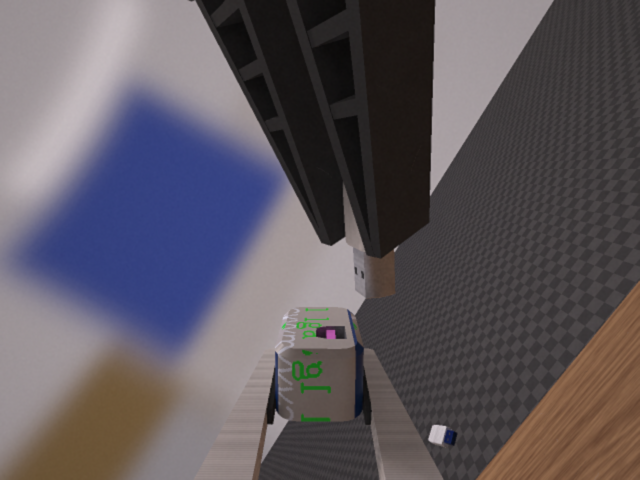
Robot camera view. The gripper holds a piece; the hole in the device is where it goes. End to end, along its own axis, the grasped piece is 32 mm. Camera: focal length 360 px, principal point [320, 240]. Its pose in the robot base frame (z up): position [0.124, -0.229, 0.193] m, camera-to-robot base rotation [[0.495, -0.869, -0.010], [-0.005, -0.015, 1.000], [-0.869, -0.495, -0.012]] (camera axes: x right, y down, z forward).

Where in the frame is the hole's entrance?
[331, 332]
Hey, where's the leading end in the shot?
[373, 292]
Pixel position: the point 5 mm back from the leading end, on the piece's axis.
[372, 272]
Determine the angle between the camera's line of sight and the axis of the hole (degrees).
67
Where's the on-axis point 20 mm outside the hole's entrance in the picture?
[331, 255]
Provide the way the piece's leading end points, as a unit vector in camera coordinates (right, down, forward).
[0.07, 0.97, 0.23]
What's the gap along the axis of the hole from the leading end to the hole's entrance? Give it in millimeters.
11.2 mm
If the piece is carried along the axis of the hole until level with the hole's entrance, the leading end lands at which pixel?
[372, 335]
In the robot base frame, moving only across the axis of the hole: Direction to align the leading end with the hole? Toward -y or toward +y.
+y
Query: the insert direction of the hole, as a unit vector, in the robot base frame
[-0.86, 0.14, -0.49]
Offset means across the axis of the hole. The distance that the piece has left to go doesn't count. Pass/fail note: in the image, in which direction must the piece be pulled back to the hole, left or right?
Left
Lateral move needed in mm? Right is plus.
-10.5 mm
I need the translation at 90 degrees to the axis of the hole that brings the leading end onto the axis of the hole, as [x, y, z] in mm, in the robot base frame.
[-4.9, 1.9, 9.1]
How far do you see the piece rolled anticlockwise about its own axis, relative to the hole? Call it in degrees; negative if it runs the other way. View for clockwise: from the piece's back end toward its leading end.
20
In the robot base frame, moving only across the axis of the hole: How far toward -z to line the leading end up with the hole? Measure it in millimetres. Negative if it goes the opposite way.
-9.1
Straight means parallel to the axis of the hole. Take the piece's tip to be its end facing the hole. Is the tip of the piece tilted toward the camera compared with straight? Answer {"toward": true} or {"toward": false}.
{"toward": false}
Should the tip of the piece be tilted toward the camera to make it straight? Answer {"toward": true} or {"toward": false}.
{"toward": true}
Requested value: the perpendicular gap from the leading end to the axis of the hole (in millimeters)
10.5
